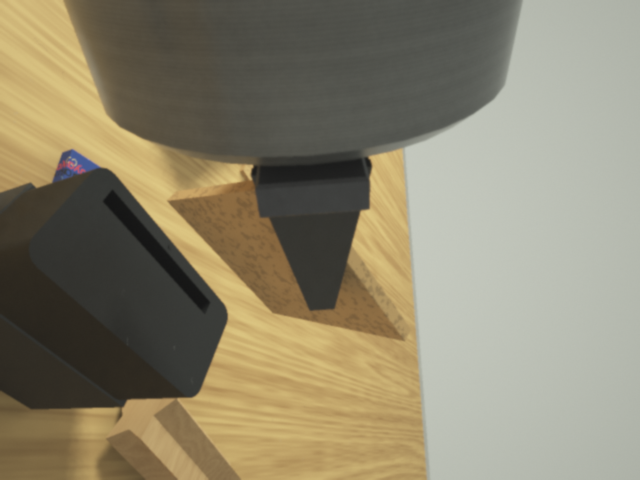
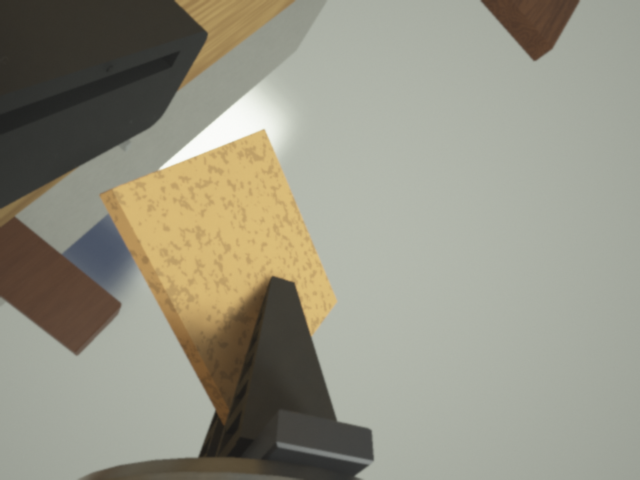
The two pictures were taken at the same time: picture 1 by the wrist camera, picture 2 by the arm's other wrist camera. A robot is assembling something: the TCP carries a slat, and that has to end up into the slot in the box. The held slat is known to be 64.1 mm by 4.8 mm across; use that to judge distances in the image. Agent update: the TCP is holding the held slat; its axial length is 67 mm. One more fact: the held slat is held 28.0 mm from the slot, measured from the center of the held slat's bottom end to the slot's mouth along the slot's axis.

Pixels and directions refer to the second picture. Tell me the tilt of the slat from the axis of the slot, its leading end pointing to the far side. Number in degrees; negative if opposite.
-9
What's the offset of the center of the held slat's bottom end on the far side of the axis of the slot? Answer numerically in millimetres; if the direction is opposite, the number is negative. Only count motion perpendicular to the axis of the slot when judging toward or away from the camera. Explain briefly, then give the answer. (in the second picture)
The second picture: leading end at [198, 154], slot at [101, 86]
The first picture: leading end at [228, 257], slot at [163, 258]
Let g be the gap along the axis, d the offset away from the second picture's camera, and s the offset downward in the second picture
s ≈ -4.0 mm
In the second picture it looks 27.7 mm out along the axis: 0.93 g + 0.37 d + 0.01 s = 27.7
In the first picture it looks 4.7 mm across the axis (down is positive): 1.0 d - 0.04 s = 4.7
Solving: g = 28.0 mm, d = 4.5 mm
So: +4.5
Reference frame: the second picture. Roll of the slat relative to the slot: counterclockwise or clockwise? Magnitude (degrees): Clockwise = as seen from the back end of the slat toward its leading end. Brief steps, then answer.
Across its leading end, its midline runs from [192, 157] to [204, 152]
Matched to the slot, that would run from [192, 157] to [204, 152]
So it's rolled about 0°
So: 0 degrees
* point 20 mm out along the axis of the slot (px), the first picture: [203, 250]
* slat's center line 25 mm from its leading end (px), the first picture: [267, 260]
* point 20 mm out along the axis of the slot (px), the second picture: [162, 142]
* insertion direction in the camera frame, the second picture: [-0.72, -0.67, -0.16]
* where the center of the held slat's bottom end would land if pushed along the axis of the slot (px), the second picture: [117, 80]
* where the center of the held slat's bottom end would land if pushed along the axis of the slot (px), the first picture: [172, 267]
